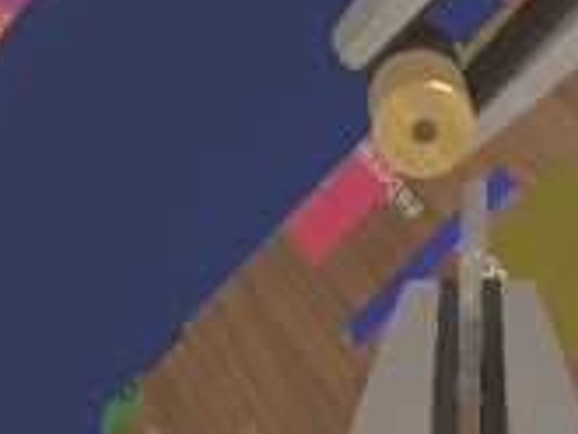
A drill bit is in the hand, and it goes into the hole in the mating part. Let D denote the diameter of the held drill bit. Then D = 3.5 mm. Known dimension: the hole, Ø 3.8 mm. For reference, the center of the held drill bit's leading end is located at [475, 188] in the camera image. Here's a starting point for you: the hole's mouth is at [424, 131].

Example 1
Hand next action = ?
Swing the drill bit's back end 6 degrees right and 4 degrees away from the camera, pivoting on its leading end. Move the drill bit 5.4 mm left and 9.9 mm toward the camera. Then guide it straight in.
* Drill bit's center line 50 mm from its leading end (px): [469, 371]
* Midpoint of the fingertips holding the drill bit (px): [469, 331]
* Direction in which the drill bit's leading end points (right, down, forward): [0.01, -0.31, 0.95]
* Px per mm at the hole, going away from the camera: 6.5
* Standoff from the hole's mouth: 1.1 mm
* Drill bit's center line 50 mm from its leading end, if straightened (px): [526, 387]
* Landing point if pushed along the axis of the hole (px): [474, 185]
